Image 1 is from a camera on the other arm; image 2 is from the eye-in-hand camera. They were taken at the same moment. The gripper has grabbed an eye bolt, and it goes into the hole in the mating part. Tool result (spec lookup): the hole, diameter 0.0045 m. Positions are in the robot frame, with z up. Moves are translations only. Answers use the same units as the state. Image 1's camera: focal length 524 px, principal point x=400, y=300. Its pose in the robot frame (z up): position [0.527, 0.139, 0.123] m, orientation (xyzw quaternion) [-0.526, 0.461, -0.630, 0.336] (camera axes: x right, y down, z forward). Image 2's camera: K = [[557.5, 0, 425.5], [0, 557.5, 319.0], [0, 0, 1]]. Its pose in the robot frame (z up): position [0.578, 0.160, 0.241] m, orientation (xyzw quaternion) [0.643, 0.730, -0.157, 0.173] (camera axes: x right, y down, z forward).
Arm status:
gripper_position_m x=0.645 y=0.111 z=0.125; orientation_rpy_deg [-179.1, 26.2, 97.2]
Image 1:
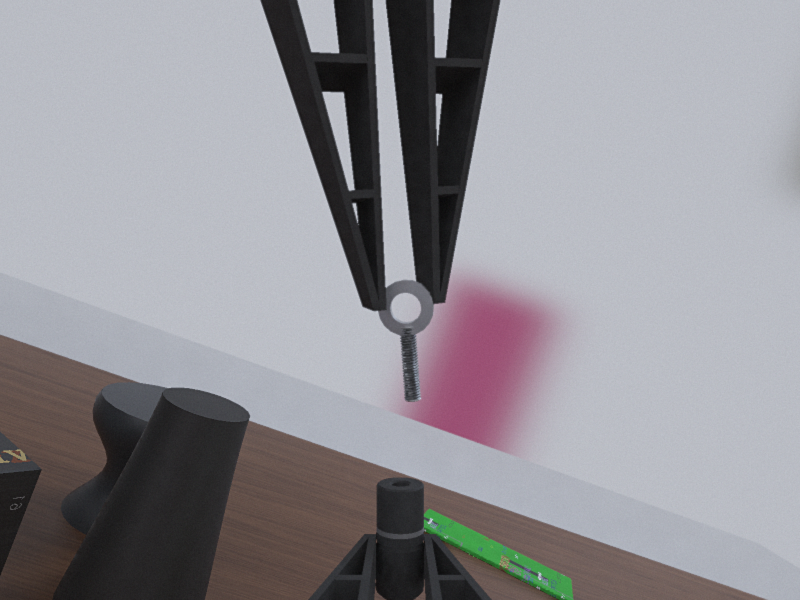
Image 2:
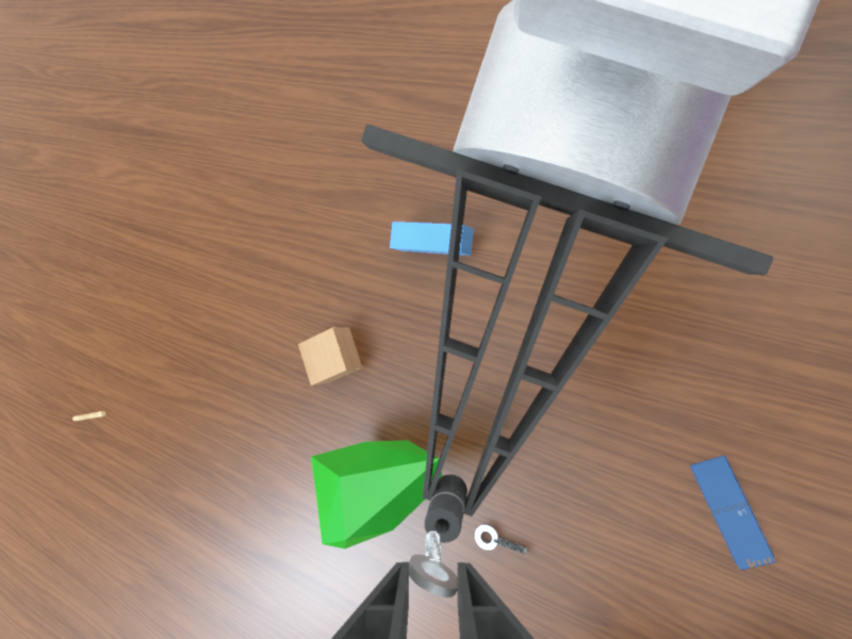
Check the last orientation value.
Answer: [-179.1, 26.2, 97.2]
